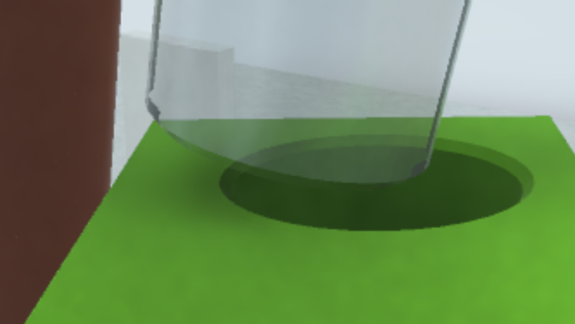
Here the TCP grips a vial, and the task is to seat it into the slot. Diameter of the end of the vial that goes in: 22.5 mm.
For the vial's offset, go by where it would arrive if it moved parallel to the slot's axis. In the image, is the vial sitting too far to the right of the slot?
No
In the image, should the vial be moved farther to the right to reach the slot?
Yes
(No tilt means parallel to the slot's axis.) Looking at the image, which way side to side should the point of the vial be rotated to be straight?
Right
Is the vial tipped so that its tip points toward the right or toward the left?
Its tip points toward the left.
